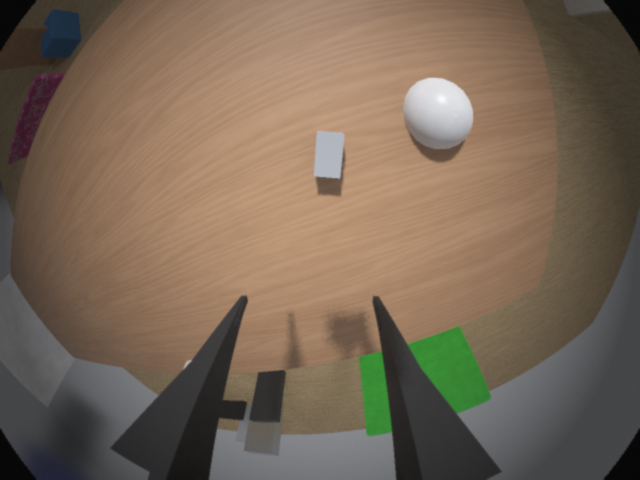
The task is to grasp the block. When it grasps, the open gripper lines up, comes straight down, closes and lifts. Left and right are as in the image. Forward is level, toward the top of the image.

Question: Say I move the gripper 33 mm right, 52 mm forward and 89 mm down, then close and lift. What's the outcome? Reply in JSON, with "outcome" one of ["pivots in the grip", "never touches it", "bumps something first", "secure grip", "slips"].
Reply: {"outcome": "slips"}
